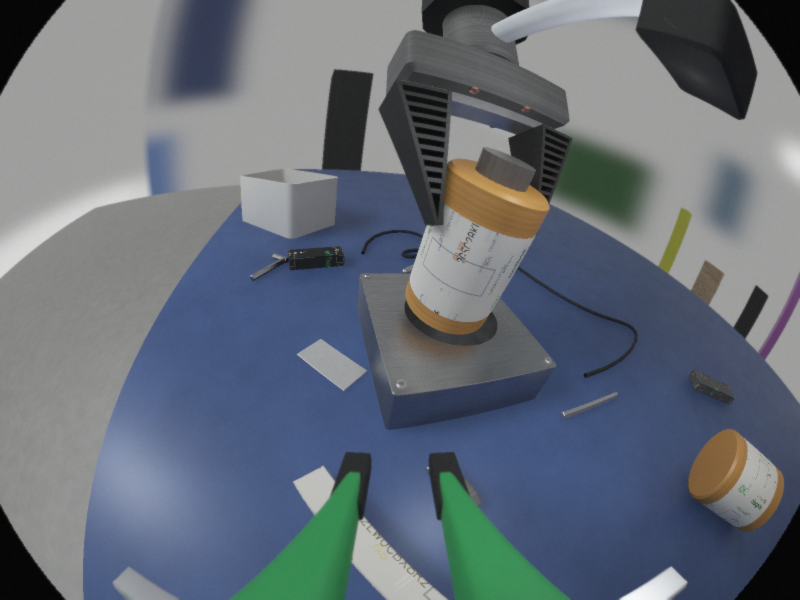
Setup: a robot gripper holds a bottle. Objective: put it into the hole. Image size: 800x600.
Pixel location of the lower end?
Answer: [445, 303]
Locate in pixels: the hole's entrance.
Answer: [452, 313]
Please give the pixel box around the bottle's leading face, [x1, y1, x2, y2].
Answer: [408, 277, 481, 334]
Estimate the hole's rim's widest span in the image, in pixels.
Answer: 96
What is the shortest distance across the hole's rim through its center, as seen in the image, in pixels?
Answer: 53
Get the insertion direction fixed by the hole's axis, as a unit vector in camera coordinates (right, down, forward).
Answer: [-0.14, 0.83, 0.54]
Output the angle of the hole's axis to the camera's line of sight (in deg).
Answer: 57
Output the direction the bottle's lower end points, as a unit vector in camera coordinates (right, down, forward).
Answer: [-0.23, 0.71, 0.67]
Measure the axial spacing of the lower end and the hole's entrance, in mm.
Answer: 6.6
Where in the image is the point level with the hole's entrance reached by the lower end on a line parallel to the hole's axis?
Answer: [443, 311]
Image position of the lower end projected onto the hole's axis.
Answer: [454, 305]
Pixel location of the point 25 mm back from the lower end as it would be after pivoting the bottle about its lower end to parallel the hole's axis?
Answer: [454, 270]
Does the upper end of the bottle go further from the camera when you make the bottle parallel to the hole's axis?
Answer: Yes
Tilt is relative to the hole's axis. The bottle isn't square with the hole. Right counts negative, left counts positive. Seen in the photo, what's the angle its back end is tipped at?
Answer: -8°
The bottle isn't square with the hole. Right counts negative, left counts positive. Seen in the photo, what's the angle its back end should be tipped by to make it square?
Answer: 8°
